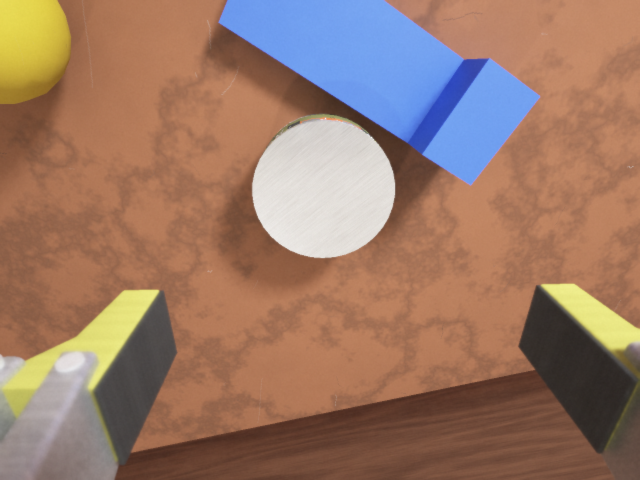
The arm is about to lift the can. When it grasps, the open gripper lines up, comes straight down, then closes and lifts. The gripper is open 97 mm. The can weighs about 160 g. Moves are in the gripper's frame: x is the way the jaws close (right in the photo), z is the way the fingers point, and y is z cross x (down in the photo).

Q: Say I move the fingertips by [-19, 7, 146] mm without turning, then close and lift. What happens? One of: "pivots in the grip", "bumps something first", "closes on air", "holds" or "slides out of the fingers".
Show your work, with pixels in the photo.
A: Open fingertips: [221, 187] and [373, 186]
Their height above the table: 17 mm
Way in: a finger hits the can at [378, 210].
Answer: bumps something first
